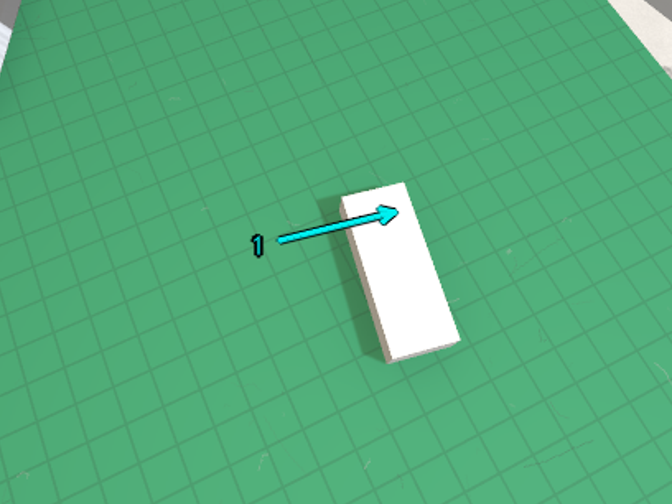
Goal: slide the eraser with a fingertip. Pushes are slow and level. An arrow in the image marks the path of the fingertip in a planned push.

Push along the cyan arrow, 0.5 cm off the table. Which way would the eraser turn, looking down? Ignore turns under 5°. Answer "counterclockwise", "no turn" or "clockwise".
clockwise
